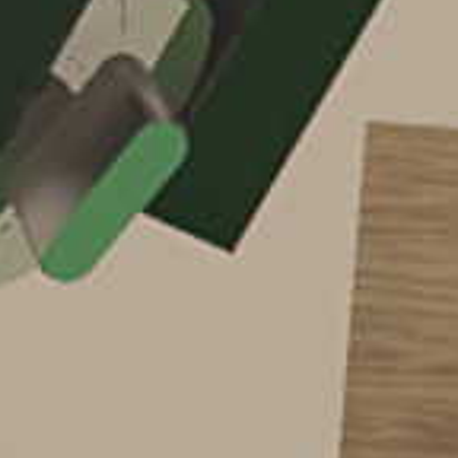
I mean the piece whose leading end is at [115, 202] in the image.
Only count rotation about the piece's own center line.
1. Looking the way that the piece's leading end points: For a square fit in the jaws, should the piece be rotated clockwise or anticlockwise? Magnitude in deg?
Clockwise, 11°

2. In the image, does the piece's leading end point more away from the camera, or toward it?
Toward
